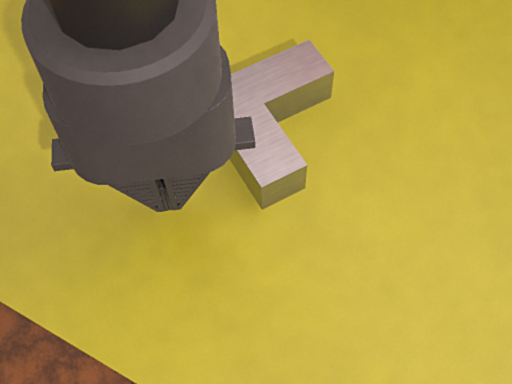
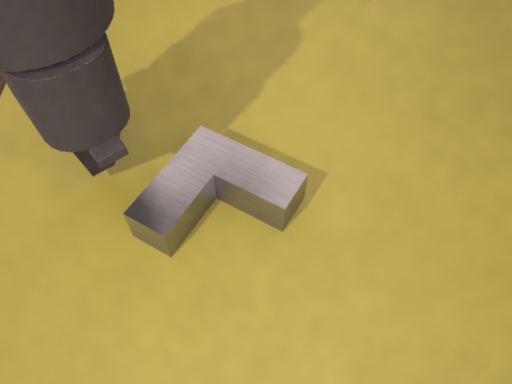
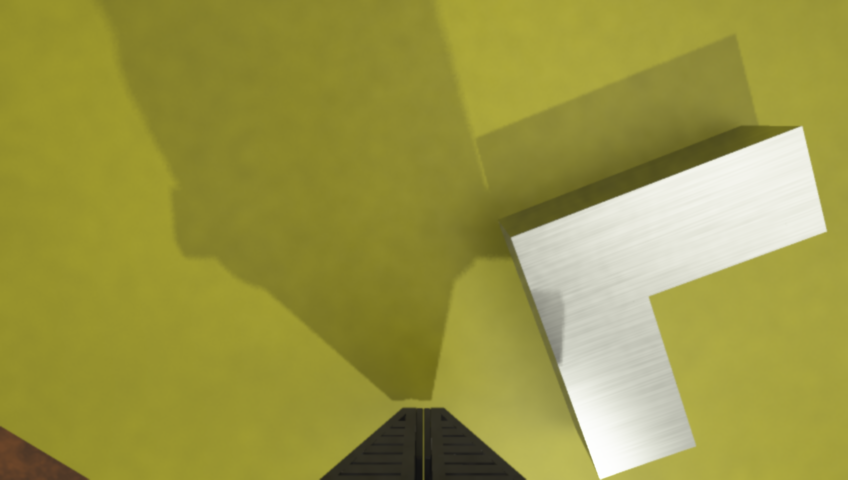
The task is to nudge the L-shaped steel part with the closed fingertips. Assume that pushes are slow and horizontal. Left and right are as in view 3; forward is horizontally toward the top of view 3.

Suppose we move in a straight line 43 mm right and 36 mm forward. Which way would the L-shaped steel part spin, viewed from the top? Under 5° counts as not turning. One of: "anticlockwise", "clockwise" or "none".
none
